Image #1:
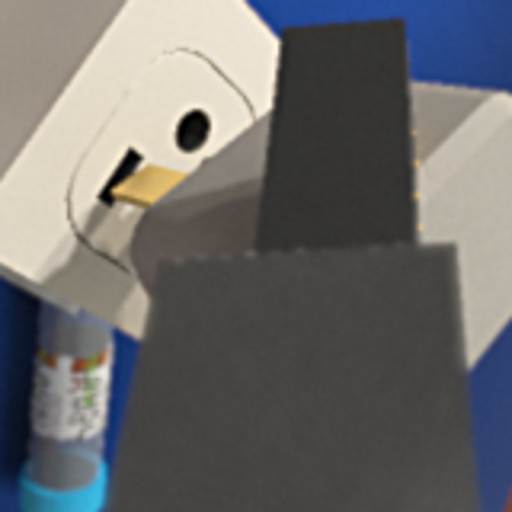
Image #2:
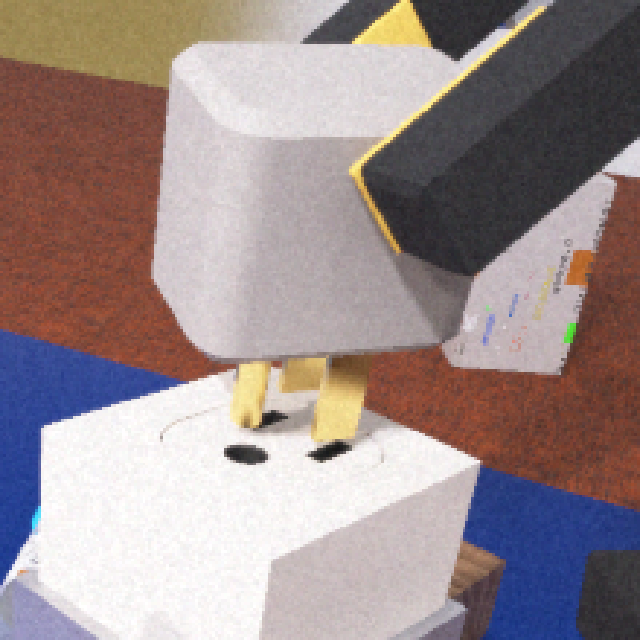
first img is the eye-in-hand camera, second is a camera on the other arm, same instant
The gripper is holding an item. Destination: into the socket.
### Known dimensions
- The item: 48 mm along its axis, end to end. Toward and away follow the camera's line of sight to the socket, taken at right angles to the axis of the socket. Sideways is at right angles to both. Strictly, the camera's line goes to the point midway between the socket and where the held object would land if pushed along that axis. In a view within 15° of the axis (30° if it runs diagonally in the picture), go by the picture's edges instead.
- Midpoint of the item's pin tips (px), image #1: (177, 197)
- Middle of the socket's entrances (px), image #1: (169, 166)
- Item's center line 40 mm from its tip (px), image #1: (403, 258)
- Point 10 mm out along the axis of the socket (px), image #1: (218, 189)
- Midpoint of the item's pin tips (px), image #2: (282, 417)
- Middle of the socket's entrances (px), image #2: (273, 443)
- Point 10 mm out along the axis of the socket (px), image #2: (283, 378)
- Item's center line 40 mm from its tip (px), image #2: (334, 142)
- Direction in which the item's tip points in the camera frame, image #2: [-0.11, 0.74, 0.67]
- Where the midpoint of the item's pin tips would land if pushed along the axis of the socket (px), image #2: (279, 434)
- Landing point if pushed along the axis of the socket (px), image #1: (164, 191)
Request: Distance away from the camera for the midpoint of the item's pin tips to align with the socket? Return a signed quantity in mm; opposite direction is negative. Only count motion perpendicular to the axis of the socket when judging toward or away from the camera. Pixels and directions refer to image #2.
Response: -3.5
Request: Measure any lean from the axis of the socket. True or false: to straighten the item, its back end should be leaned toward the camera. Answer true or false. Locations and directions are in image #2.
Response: false
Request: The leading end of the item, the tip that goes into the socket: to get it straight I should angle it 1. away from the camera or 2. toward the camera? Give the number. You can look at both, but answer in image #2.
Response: 2
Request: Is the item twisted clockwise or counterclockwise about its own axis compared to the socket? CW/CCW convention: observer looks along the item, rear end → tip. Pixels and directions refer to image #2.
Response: Clockwise
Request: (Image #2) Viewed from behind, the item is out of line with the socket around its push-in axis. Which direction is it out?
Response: Clockwise
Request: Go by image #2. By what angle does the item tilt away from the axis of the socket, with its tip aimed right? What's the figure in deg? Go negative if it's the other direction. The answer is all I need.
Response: -2
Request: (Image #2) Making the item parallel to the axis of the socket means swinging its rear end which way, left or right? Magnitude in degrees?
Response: Left, 2°
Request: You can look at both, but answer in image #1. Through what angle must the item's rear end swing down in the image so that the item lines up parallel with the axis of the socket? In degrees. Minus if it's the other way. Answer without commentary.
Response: 7
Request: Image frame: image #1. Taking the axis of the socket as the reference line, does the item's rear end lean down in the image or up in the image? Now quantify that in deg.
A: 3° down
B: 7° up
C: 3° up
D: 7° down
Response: B
